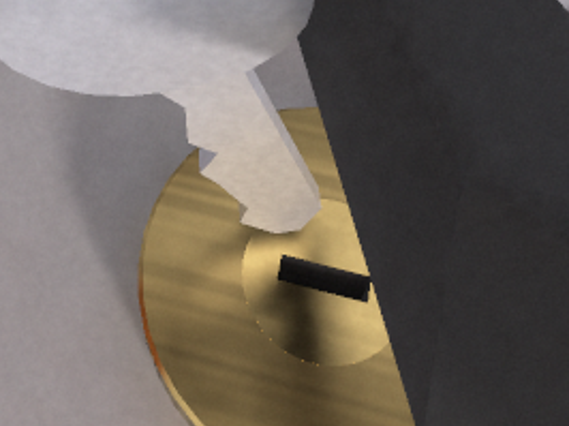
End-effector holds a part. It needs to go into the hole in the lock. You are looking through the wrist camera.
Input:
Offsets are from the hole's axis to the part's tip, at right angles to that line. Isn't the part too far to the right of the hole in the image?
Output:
No

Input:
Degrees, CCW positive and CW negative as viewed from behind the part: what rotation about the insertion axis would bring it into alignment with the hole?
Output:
-17.4°

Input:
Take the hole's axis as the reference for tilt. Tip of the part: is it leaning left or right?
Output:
Right.

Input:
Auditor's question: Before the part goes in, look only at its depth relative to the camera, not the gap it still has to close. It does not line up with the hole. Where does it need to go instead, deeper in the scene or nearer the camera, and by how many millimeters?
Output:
Nearer the camera, 3.1 mm

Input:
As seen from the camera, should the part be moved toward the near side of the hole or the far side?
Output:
near

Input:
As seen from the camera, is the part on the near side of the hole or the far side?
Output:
far
